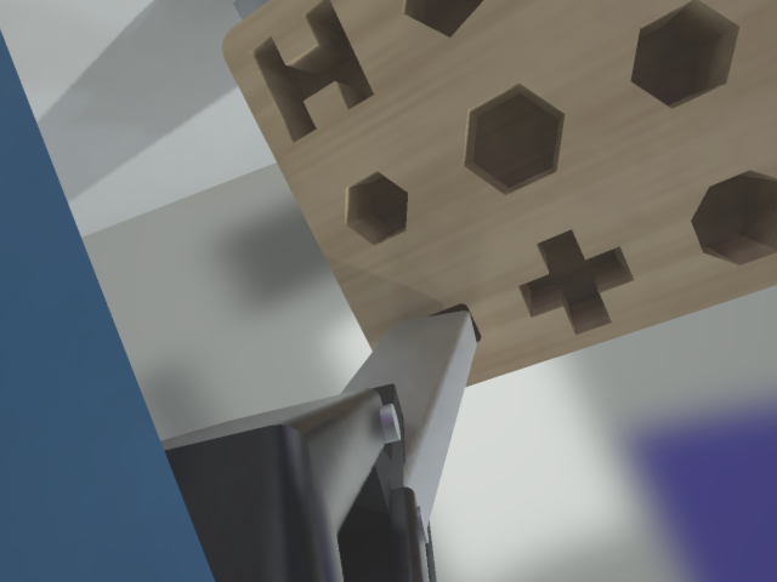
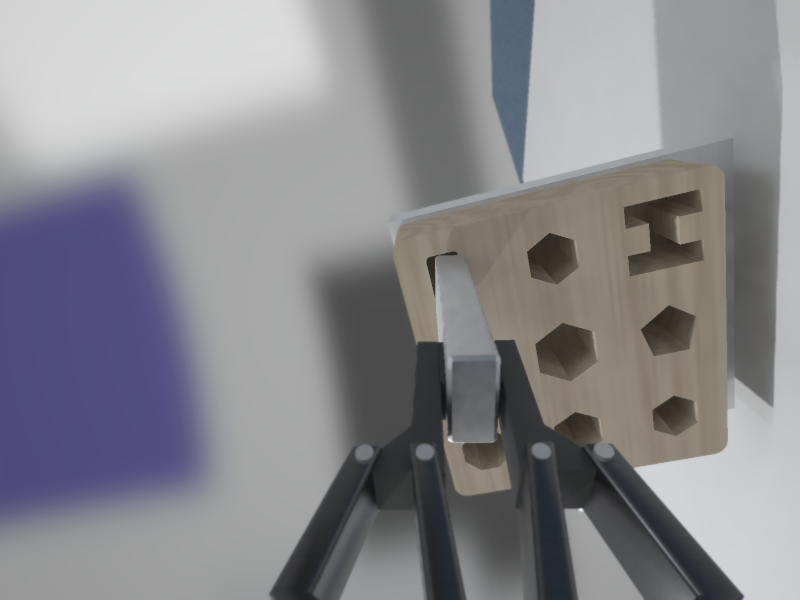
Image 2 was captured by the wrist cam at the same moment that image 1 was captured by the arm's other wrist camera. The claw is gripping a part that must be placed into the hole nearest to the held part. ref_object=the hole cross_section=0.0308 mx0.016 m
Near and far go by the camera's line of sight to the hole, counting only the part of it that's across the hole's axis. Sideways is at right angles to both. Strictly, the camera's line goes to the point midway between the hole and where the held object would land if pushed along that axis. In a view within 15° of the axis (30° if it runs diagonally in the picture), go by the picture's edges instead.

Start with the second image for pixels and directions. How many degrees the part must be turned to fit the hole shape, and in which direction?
12° counterclockwise
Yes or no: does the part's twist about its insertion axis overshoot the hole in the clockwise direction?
Yes
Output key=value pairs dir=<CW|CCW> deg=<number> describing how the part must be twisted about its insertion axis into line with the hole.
dir=CCW deg=12
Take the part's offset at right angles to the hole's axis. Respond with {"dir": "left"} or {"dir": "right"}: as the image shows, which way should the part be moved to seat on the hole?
{"dir": "left"}
